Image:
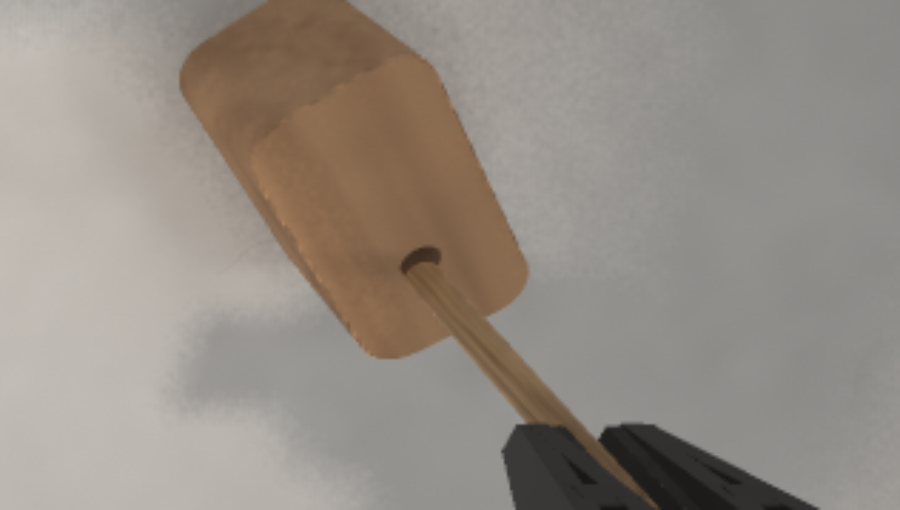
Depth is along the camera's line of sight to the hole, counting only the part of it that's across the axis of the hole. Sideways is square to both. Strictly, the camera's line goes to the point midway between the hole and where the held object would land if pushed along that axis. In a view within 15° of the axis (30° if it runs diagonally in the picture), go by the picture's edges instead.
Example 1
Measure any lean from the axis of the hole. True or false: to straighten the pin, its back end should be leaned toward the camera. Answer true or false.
false
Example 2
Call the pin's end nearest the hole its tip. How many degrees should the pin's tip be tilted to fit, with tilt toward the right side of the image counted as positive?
-2°
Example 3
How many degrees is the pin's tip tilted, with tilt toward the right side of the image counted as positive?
2°
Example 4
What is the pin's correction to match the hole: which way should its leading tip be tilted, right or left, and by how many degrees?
Left, 2 degrees
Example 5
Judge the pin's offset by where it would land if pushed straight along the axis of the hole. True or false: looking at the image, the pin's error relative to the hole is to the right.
False
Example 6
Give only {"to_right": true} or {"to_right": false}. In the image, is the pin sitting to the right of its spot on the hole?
{"to_right": false}
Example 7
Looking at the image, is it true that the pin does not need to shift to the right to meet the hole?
No
